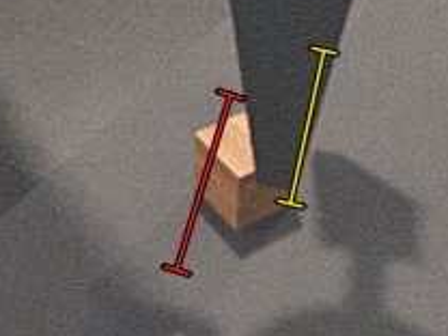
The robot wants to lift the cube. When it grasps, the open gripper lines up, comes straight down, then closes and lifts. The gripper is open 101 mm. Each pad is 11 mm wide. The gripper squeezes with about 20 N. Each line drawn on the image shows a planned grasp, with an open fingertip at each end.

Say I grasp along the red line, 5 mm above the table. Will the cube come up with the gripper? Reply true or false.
false
